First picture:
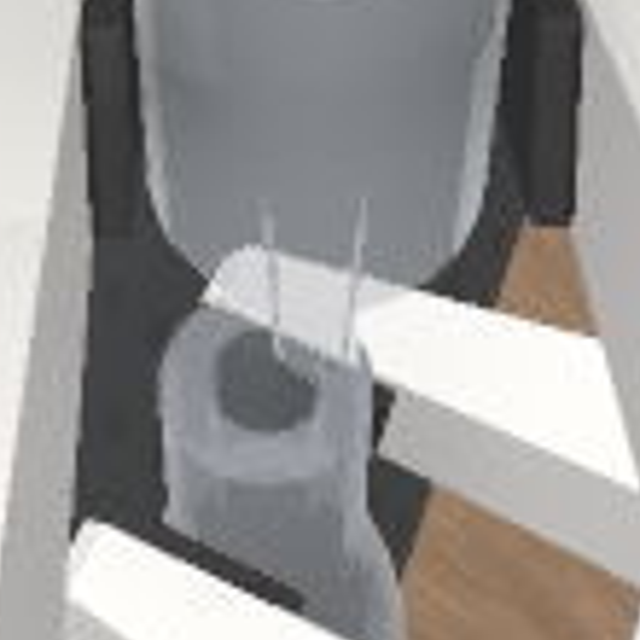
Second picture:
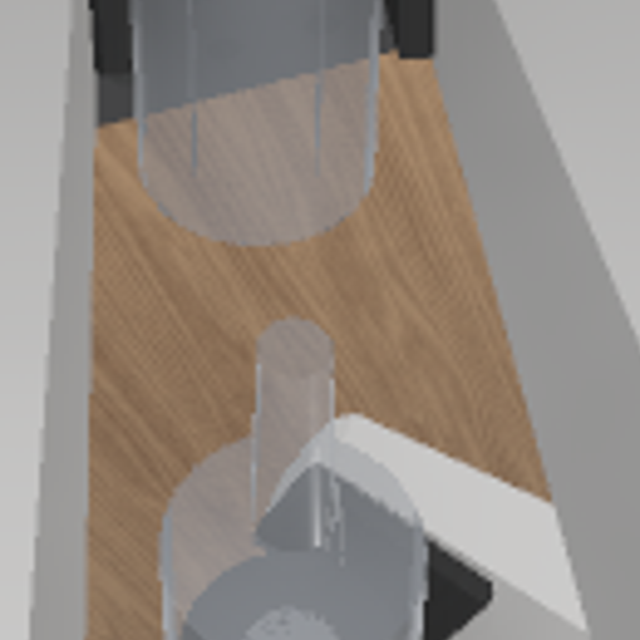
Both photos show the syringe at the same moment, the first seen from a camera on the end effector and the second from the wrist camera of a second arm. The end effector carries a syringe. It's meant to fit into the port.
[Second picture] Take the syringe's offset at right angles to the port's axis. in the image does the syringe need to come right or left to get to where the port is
left
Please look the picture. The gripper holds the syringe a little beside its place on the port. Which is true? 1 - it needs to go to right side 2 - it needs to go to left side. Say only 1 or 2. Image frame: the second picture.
2
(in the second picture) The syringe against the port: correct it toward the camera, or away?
away
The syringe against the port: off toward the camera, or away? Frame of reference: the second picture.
toward the camera
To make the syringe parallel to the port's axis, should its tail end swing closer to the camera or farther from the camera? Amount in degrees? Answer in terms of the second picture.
0 degrees
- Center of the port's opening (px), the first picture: (266, 379)
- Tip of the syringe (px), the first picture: (311, 342)
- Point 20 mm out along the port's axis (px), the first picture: (265, 199)
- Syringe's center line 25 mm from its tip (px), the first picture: (317, 75)
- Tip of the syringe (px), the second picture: (295, 347)
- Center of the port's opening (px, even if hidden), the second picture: (256, 163)
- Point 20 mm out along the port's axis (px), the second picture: (258, 407)
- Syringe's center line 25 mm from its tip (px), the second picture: (291, 617)
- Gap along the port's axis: 11 mm
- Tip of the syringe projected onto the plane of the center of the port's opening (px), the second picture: (296, 209)
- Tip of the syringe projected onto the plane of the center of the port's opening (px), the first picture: (309, 429)
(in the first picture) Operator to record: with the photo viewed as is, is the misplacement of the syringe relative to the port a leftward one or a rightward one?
Rightward
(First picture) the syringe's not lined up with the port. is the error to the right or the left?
to the right
